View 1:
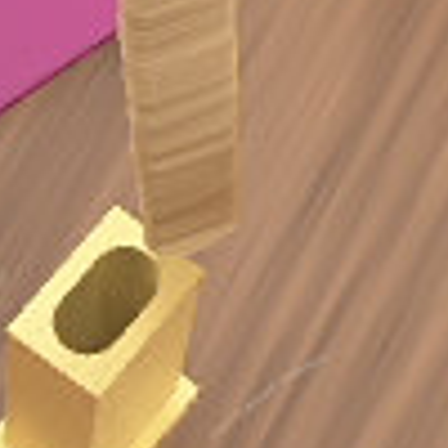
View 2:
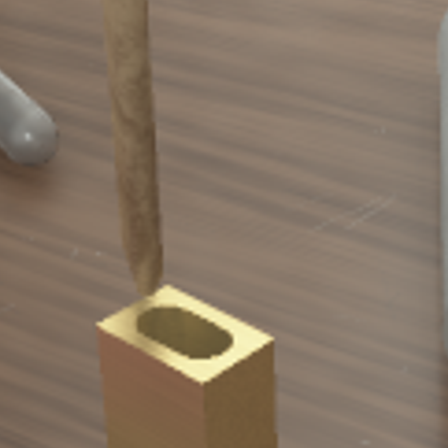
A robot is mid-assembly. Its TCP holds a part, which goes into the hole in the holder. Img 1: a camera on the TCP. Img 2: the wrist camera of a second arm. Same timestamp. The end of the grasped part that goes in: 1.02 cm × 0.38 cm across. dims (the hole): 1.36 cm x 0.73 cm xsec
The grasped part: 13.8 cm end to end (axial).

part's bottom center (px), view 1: (192, 242)
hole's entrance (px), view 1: (106, 299)
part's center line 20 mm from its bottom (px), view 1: (186, 161)
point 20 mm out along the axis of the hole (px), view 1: (118, 218)
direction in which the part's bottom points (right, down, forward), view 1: [0.00, 0.35, 0.94]
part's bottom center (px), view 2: (144, 281)
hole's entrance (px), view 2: (184, 331)
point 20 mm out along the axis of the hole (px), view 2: (174, 183)
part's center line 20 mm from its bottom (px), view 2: (134, 147)
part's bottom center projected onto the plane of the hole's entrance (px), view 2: (144, 290)
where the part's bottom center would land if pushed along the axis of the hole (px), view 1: (190, 247)

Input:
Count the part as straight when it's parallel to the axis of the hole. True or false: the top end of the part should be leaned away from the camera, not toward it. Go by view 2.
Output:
True

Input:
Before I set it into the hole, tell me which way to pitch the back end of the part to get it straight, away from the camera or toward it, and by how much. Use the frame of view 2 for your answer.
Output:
Away from the camera by 7°

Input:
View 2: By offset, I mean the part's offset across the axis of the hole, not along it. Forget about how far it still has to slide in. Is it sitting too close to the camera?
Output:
No

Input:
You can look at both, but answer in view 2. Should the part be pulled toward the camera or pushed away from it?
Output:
pulled

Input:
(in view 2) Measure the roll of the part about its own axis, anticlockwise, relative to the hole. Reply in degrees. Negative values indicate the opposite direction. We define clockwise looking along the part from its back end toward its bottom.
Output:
-31

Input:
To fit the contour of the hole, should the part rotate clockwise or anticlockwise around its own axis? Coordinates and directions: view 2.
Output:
anticlockwise

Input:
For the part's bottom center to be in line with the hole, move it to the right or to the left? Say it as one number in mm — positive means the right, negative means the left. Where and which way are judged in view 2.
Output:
4.4

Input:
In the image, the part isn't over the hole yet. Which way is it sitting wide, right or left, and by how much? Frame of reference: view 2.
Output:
Left, 4.4 mm

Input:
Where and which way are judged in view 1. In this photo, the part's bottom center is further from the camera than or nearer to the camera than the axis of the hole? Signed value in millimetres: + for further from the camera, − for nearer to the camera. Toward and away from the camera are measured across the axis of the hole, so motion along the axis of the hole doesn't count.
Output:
7.5

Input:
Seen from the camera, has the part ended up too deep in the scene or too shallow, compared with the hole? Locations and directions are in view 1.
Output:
Too deep

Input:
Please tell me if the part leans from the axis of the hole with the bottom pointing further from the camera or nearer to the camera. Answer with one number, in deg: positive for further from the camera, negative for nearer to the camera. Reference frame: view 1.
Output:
3

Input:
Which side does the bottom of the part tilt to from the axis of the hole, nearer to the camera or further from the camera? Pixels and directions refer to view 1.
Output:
further
